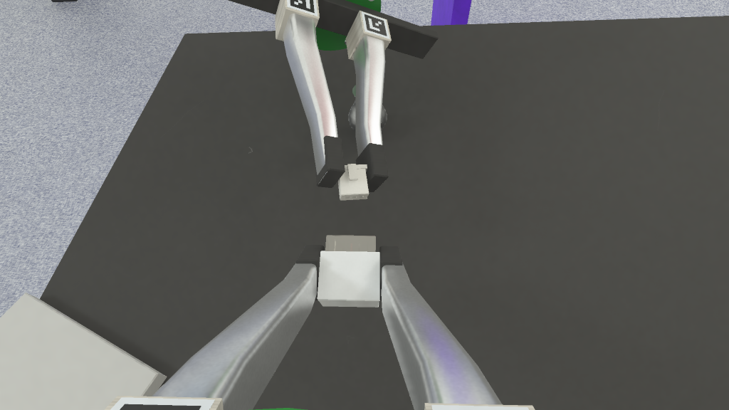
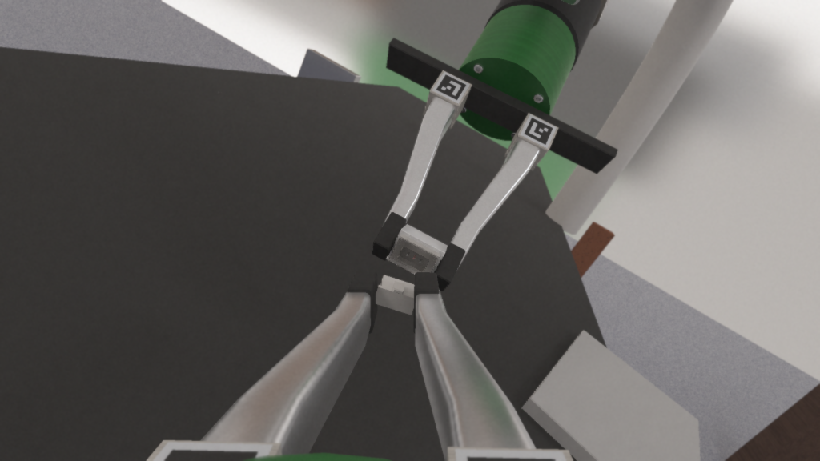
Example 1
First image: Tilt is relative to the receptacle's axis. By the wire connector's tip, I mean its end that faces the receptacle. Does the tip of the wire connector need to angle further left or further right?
Further left
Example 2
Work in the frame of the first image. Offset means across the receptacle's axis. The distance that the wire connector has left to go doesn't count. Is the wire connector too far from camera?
Yes
